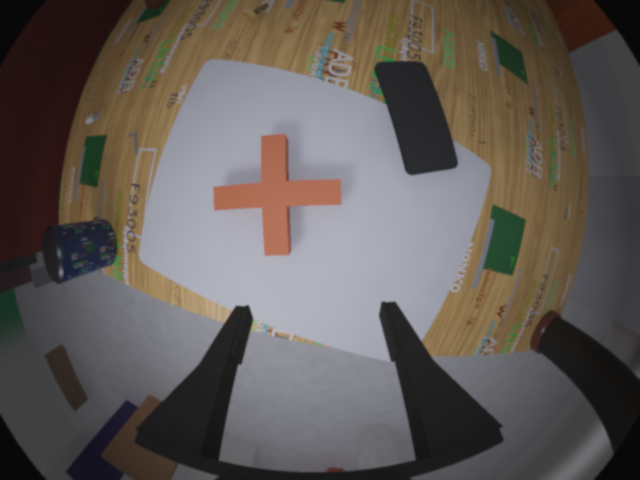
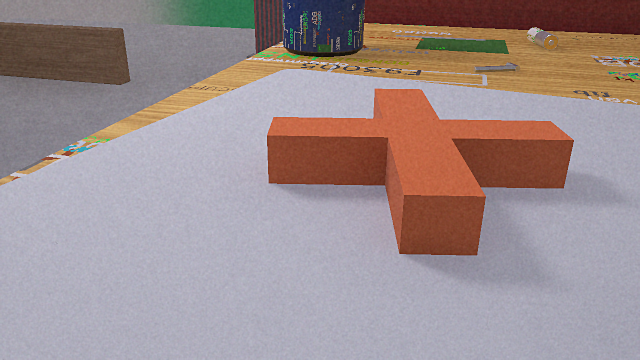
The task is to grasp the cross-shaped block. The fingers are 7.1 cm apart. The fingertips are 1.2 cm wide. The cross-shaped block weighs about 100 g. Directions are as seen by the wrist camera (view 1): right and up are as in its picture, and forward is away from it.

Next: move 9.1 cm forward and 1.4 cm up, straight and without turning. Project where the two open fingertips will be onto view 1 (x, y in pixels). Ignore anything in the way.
(279, 268) and (355, 265)

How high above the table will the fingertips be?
3.3 cm

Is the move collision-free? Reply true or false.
true

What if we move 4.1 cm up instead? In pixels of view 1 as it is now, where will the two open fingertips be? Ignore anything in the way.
(249, 239) and (381, 234)

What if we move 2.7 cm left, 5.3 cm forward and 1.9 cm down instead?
(239, 311) and (326, 312)

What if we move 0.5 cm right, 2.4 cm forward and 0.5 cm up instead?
(268, 294) and (377, 290)

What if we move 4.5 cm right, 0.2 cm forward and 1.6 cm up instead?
(332, 285) and (449, 276)

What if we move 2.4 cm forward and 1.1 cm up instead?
(261, 284) and (370, 280)

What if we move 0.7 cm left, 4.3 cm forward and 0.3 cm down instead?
(260, 297) and (355, 295)

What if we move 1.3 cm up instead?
(250, 288) and (380, 284)

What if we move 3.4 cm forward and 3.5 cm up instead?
(264, 247) and (368, 243)
